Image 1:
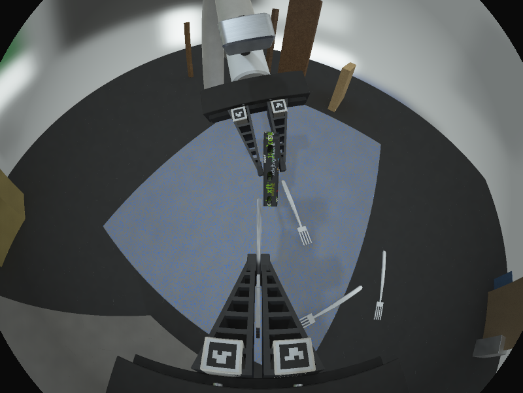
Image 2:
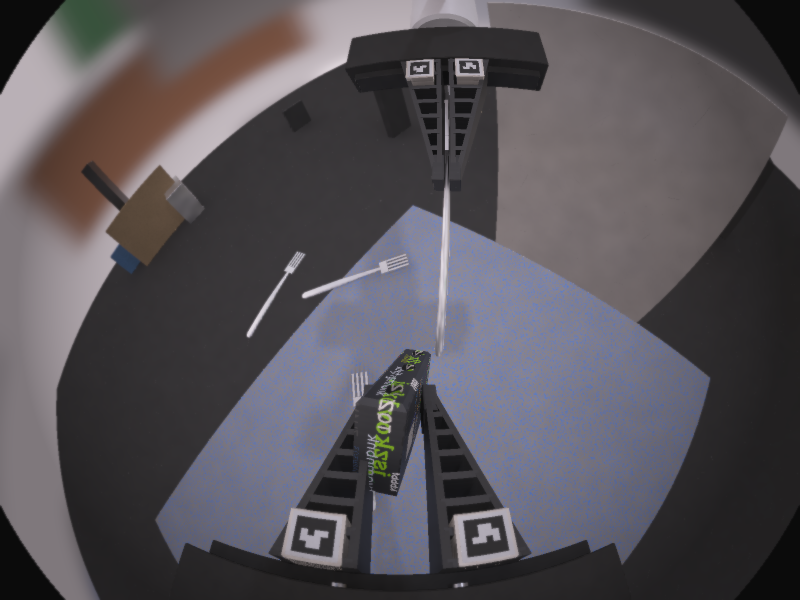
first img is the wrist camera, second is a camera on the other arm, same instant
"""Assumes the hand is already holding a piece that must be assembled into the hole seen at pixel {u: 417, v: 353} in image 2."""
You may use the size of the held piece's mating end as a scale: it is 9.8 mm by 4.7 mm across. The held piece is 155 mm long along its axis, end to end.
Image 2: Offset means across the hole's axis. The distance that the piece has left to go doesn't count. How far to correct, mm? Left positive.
12.2 mm

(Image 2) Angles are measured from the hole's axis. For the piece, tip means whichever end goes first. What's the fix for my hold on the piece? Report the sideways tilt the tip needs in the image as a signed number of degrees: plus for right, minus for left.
-2°

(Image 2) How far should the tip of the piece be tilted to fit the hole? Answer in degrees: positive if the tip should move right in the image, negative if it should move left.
-2°

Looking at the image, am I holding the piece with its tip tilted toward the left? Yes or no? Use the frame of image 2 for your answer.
No
